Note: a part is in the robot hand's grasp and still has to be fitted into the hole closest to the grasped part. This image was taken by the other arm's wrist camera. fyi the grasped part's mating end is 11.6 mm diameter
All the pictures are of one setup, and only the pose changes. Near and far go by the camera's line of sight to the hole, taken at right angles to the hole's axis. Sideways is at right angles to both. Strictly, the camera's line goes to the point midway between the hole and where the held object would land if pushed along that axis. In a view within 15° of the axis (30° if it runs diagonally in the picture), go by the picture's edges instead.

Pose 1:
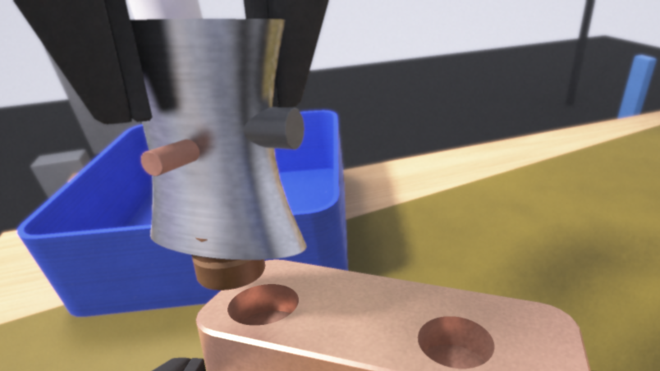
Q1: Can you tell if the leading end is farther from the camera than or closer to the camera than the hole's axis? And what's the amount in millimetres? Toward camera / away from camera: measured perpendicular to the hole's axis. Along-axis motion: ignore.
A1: Closer, 1 mm
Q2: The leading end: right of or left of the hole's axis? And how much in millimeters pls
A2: Left, 5 mm
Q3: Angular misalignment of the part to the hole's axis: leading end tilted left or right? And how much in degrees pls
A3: Right, 1 deg
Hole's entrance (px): [263, 303]
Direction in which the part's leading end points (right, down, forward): [0.00, 0.92, 0.40]

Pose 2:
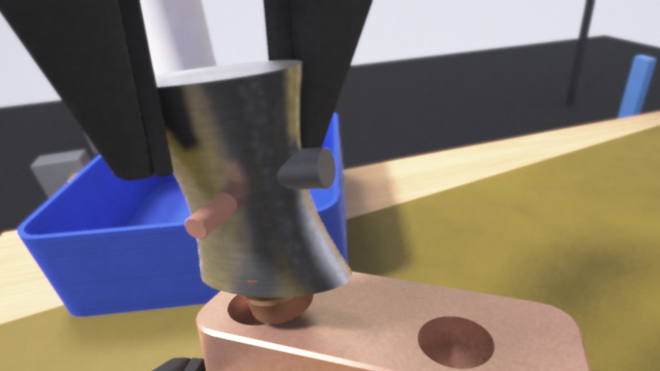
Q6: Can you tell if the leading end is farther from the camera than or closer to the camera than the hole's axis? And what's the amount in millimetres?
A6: Closer, 4 mm
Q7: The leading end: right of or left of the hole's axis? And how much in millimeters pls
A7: Right, 4 mm
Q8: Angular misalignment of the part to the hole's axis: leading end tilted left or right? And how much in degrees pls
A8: Right, 11 deg
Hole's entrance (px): [263, 303]
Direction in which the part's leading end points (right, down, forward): [0.14, 0.86, 0.49]

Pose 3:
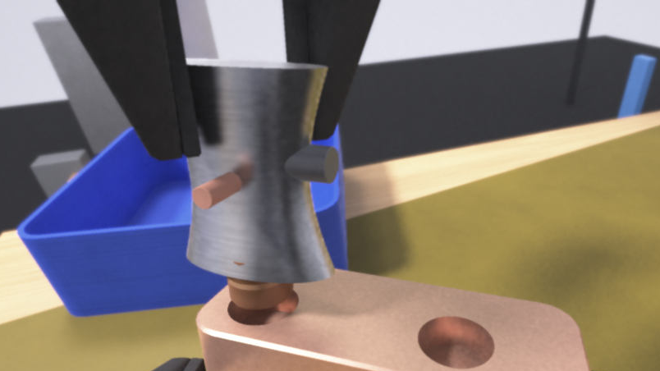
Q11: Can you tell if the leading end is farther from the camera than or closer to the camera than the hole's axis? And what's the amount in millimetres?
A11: 0 mm
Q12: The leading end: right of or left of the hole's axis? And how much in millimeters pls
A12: 0 mm
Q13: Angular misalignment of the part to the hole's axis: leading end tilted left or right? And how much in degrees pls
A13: 0 deg
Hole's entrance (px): [263, 303]
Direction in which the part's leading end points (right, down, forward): [-0.03, 0.91, 0.40]

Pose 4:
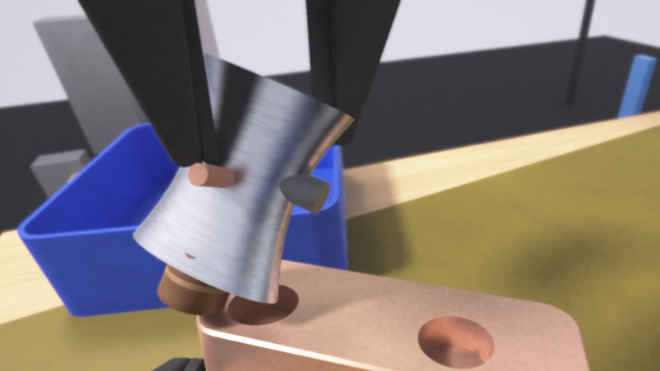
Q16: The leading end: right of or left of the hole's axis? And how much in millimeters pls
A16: Left, 12 mm
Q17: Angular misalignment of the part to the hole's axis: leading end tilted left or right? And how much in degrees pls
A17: Left, 28 deg
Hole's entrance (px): [263, 303]
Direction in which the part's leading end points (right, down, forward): [-0.40, 0.91, 0.09]
